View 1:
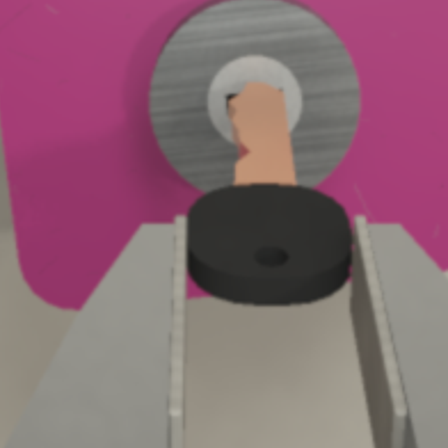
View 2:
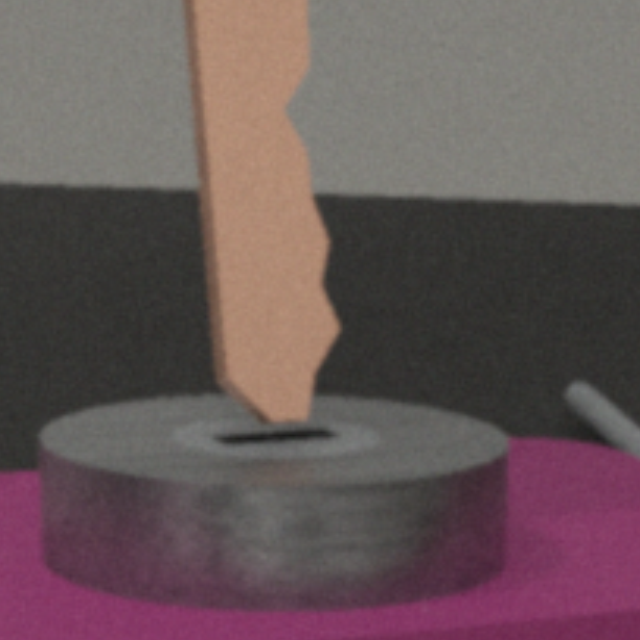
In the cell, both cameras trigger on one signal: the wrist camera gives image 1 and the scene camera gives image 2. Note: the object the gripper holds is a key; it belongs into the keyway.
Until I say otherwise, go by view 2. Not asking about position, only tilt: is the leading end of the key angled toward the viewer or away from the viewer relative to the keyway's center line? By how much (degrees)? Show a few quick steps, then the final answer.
If it were straight, the key would be seen about 79° from end-on
It's seen about 93° from end-on
Its rear end leans 93 - 79 = 14° away from the viewer, so its leading end points toward the viewer
So: toward, 14°

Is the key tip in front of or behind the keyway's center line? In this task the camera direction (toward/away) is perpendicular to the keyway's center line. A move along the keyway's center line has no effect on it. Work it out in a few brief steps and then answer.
View 2: leading end at (284, 421), keyway at (275, 437)
View 1: leading end at (255, 90), keyway at (254, 102)
Let g be the gap along the axis, d the offset away from view 2's camera, and s the offset to the right in view 2
s ≈ 0.6 mm
In view 2 it looks 1.0 mm out along the axis: 0.98 g + 0.19 d = 1.0
In view 1 it looks -1.6 mm out along the axis: 0.22 g + 0.89 d - 0.4 s = -1.6
Solving: g = 1.4 mm, d = -1.9 mm
So: in front

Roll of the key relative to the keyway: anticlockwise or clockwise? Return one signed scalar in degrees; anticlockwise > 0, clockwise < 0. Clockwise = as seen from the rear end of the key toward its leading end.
-7

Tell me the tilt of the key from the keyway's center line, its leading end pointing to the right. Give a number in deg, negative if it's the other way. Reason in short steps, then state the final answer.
Leading end at (284, 421)
20 mm back along its center line: (257, 115)
If it were straight, that would be at (284, 113)
The difference has a component of 26.9 px to the left
At about 15.41 px/mm, that's 26.9 / 15.41 = 1.7 mm
Its rear end leans asin(1.7 / 20) = 5° that way, so its leading end points to the right
So: 5

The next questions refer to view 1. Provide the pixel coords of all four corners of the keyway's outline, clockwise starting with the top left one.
(225, 94), (281, 88), (284, 109), (227, 115)

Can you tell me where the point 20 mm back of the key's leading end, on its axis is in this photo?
(261, 160)

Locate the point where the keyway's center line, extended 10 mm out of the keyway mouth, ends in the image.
(256, 117)

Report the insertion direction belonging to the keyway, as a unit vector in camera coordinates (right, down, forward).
[0.01, -0.09, 1.00]

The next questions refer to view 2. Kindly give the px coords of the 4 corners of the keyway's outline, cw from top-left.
(207, 436), (323, 428), (343, 437), (226, 446)

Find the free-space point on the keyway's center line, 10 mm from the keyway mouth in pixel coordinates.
(275, 287)

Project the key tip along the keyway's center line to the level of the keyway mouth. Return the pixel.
(284, 443)

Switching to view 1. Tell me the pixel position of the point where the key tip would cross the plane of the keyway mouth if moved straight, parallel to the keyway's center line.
(254, 88)
